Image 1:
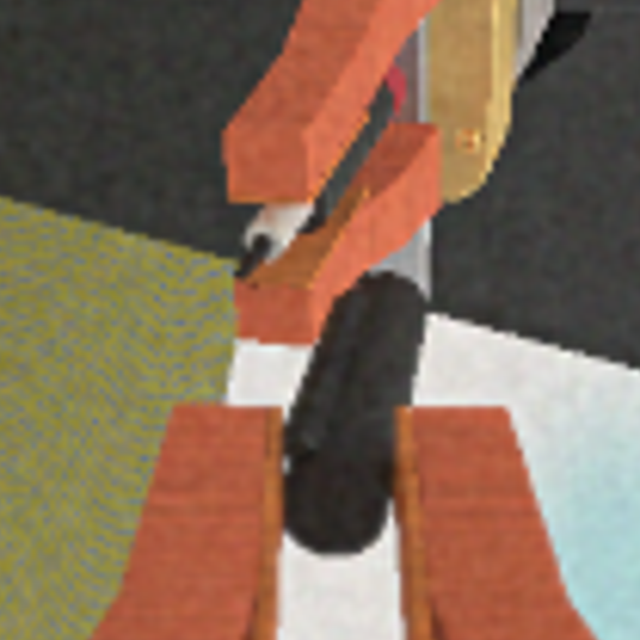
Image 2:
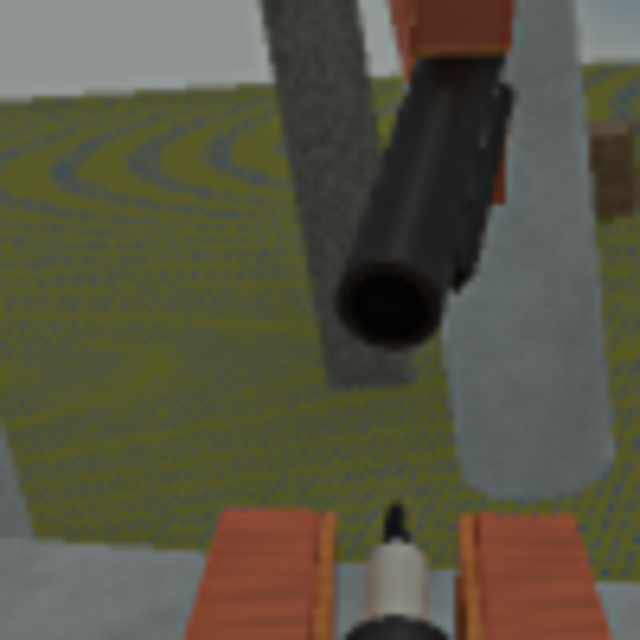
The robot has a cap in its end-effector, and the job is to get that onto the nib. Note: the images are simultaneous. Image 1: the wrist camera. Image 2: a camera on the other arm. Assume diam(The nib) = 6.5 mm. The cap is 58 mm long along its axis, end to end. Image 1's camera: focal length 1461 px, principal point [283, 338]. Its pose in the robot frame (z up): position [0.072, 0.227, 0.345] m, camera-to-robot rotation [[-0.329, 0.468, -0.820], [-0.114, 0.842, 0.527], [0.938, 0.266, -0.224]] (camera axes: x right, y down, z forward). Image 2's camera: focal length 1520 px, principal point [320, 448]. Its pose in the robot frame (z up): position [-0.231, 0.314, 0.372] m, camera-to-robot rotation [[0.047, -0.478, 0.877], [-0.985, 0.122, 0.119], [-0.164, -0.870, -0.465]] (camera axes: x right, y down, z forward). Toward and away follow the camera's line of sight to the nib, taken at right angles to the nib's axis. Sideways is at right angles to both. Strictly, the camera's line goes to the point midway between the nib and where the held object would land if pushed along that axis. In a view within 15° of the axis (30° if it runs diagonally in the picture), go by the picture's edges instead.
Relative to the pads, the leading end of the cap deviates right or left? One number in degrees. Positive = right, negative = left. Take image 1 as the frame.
8
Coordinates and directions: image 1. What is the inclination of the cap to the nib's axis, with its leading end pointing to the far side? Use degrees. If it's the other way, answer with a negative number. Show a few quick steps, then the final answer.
Leading end at [387, 310]
50 mm back along its center line: [341, 473]
If it were straight, that would be at [277, 533]
The difference has a component of 78.1 px to the near side
At about 7.63 px/mm, that's 78.1 / 7.63 = 10.2 mm
Its rear end leans asin(10.2 / 50) = 12° that way, so its leading end points to the far side
=> 12
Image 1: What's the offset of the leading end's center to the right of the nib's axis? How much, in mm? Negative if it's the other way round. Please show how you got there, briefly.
Leading end at [387, 310], nib at [241, 274]
Gap along the axis ≈ 3.8 mm
Pushed straight on, it lands at [393, 297]
Its miss has a component of 142.1 px right
Scale that way ≈ 7.34 px/mm
Offset = 142.1 / 7.34 = 19.4 mm
=> 19.4
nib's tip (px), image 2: [395, 509]
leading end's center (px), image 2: [388, 307]
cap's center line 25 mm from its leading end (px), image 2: [424, 184]
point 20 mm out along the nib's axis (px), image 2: [395, 414]
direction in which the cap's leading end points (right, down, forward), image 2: [-0.20, 0.62, -0.76]
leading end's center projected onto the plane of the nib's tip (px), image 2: [388, 324]
